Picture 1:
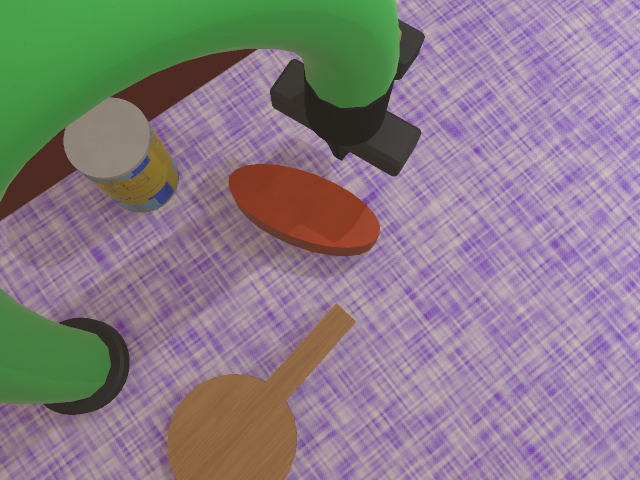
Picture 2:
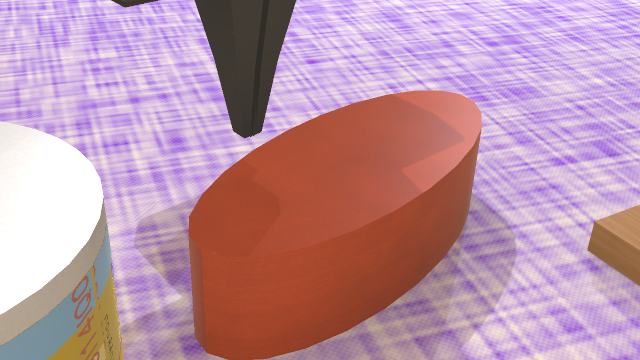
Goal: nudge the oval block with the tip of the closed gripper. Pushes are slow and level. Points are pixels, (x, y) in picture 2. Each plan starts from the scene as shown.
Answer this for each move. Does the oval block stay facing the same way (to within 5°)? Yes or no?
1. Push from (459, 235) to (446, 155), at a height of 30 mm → No
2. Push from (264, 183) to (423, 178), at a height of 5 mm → No
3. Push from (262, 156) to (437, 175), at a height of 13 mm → No
